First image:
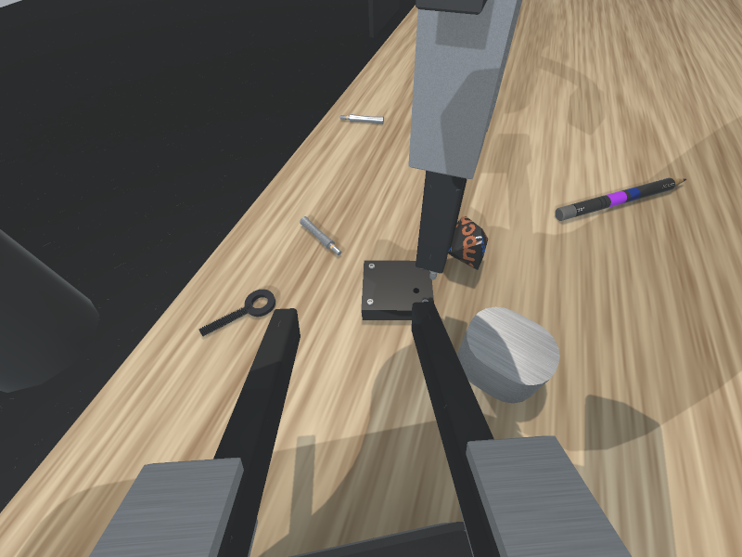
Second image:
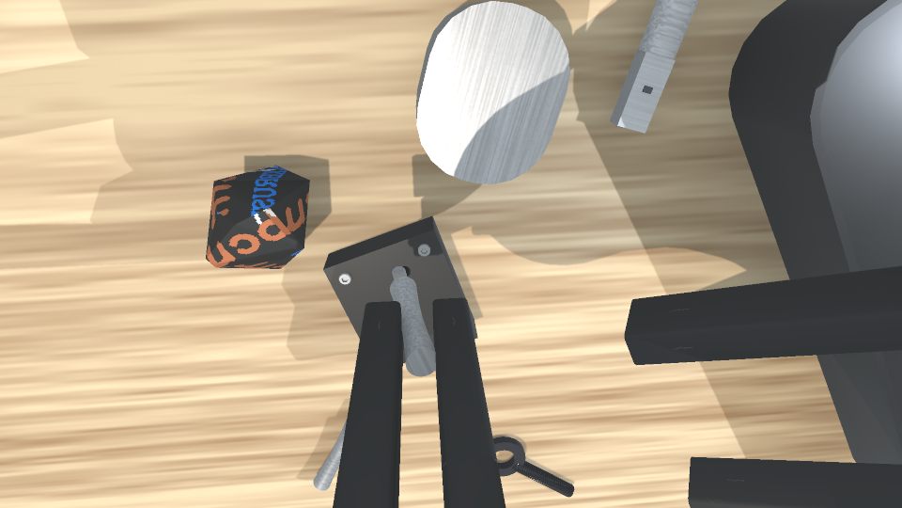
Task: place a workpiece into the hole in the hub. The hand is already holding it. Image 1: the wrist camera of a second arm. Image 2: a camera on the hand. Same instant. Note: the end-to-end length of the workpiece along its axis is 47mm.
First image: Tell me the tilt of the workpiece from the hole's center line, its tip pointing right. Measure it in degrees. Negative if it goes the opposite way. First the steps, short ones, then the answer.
Tip at (433, 276)
10 mm back along its center line: (434, 268)
If it were straight, that would be at (435, 266)
The difference has a component of 0.2 px left
At about 1.78 px/mm, that's 0.2 / 1.78 = 0.1 mm
Its rear end leans asin(0.1 / 10) = 1° that way, so its tip points right
So: 1
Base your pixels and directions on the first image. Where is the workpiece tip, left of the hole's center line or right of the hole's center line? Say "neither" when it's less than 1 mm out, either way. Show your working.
Tip at (433, 276), hole at (416, 290)
Gap along the axis ≈ 17.7 mm
Pushed straight in, it lands at (430, 293)
Its miss has a component of 14.1 px right
Scale that way ≈ 1.58 px/mm
Offset = 14.1 / 1.58 = 8.9 mm
So: Right
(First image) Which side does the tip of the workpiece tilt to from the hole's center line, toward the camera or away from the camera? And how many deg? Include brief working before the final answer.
If it were straight, the workpiece would be seen about 37° from end-on
It's seen about 29° from end-on
Its rear end leans 37 - 29 = 8° toward the camera, so its tip points away from the camera
So: Away, 8 deg
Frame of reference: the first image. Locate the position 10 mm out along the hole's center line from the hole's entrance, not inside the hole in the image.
(417, 281)
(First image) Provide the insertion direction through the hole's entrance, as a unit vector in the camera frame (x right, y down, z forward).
[0.02, 0.59, 0.80]
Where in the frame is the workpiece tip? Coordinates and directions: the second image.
(398, 271)
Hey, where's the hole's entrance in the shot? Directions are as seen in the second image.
(404, 271)
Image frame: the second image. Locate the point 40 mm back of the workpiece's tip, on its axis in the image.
(418, 346)
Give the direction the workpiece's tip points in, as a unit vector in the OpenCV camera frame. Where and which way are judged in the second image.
[-0.20, -0.40, 0.89]
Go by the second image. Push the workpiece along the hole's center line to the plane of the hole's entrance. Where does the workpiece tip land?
(400, 247)
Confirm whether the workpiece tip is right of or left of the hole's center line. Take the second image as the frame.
Left
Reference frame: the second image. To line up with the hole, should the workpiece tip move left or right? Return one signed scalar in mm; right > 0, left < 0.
1.7
